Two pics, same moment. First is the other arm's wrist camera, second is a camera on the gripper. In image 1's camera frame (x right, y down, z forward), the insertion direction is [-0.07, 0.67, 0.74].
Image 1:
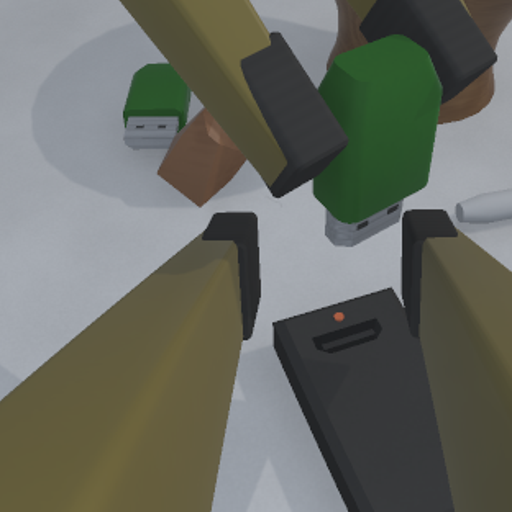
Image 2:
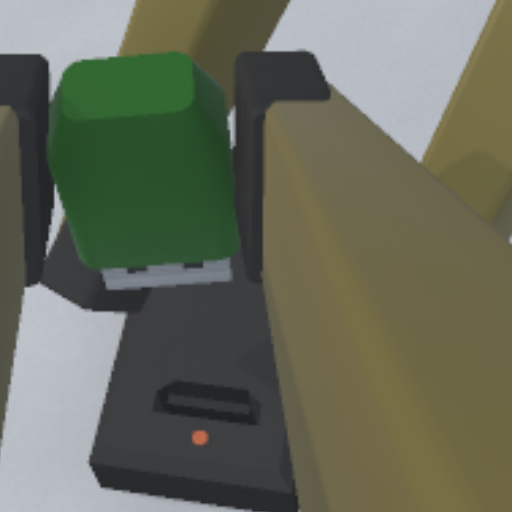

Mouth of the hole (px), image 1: [349, 337]
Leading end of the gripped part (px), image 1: [367, 226]
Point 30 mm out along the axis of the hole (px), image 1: [362, 236]
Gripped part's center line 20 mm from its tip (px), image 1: [375, 134]
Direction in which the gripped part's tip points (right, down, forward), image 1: [-0.03, 0.66, 0.75]
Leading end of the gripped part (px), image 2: [169, 269]
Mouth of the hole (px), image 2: [207, 401]
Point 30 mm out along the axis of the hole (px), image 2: [173, 289]
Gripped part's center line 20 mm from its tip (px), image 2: [146, 168]
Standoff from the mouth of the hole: 33 mm
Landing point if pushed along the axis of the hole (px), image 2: [207, 395]
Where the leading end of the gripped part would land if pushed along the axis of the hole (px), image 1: [351, 339]

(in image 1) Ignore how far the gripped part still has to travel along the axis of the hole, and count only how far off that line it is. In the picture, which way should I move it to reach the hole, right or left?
left

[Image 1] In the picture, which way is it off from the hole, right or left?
right

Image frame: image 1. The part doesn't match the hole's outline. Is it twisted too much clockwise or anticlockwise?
anticlockwise

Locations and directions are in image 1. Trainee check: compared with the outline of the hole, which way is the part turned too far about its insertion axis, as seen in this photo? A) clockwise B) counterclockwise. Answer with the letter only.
B

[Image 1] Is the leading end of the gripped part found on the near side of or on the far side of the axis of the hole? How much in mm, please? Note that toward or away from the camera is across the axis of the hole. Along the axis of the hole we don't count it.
Near side, 1 mm

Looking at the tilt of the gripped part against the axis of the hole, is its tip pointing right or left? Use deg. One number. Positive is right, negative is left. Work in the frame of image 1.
2

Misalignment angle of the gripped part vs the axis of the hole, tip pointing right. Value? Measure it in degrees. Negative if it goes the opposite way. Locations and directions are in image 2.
-2

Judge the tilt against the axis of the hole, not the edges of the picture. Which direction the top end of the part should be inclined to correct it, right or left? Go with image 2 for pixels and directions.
It should be inclined to the left.
